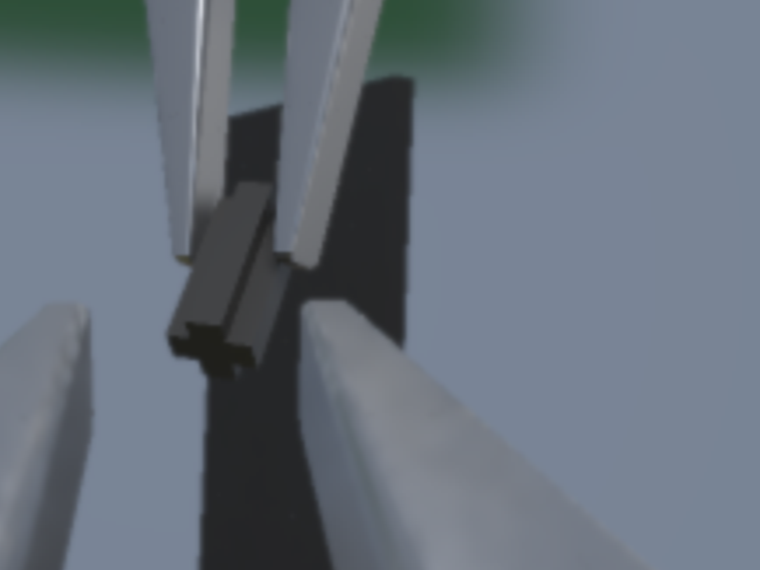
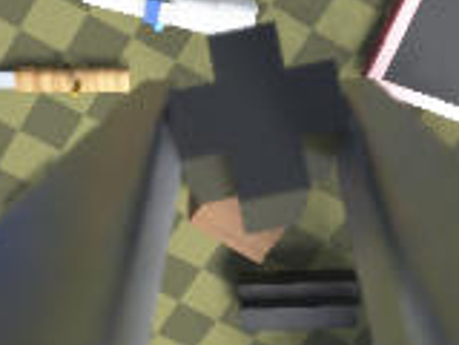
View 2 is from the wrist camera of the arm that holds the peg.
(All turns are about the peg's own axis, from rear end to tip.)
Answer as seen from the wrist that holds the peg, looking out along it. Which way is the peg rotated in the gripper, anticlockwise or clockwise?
anticlockwise
